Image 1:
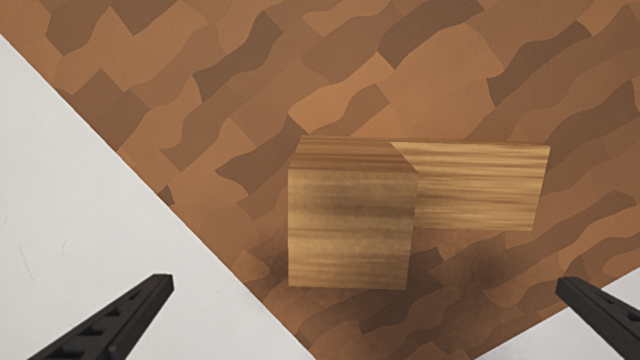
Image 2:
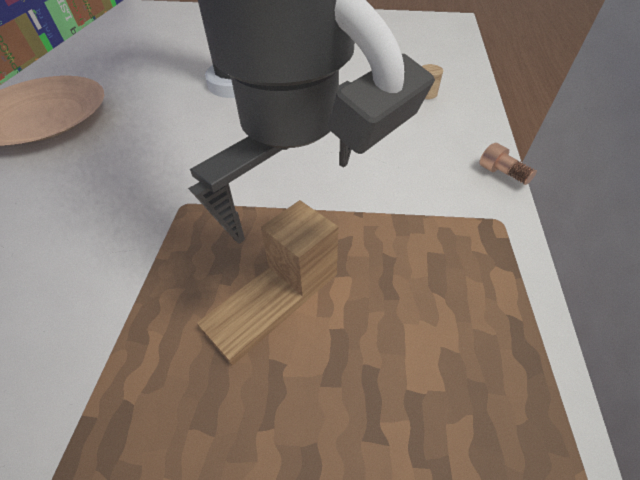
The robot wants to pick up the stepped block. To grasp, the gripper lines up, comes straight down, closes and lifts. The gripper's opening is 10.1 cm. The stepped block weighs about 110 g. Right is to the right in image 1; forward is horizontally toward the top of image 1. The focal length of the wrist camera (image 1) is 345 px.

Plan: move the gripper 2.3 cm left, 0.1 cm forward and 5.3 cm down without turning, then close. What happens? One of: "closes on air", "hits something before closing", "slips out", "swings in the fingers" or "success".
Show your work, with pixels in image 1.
Open fingertips: (174, 206) and (417, 207)
Their height above the table: 4.6 cm
Way in: clear.
The fingers overlap it by 2.2 cm from their tips.
Width at the pads: 4.4 cm
Once gripped, the pads press on it head-on.
Weight: about 110 g
Center of mass: (375, 195), 1.5 cm horizontally from the middle of where it's gripped
The pads can hold that.
Answer: success
